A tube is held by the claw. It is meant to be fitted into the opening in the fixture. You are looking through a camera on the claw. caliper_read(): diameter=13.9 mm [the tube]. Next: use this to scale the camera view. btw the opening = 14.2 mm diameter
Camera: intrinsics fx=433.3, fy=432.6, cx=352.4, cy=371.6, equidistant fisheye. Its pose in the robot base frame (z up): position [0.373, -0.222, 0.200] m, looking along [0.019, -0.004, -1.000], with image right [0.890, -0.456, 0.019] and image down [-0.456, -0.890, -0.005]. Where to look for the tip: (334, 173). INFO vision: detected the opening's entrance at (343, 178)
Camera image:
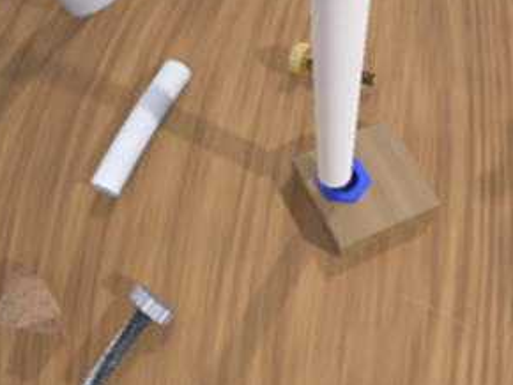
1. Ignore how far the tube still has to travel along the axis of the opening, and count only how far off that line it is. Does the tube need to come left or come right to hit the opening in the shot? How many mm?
Right, 3.9 mm
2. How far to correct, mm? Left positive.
-3.9 mm
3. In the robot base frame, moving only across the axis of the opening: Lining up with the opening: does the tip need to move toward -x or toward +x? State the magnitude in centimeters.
+x, 0.46 cm
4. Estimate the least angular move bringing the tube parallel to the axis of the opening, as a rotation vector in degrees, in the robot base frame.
[1, -2, 0]
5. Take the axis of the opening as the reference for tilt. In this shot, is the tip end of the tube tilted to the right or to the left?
It's tilted to the left.
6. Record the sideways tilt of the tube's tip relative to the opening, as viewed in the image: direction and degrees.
Left, 2°
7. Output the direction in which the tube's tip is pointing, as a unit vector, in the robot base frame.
[-0.04, -0.01, -1.00]
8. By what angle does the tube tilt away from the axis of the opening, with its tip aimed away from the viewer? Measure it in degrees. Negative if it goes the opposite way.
-2
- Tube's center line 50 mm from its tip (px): (336, 104)
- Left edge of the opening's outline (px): (327, 179)
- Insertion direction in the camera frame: [-0.02, 0.00, 1.00]
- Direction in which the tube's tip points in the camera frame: [-0.05, 0.03, 1.00]
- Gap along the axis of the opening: 1.08 cm
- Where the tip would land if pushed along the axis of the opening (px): (334, 183)
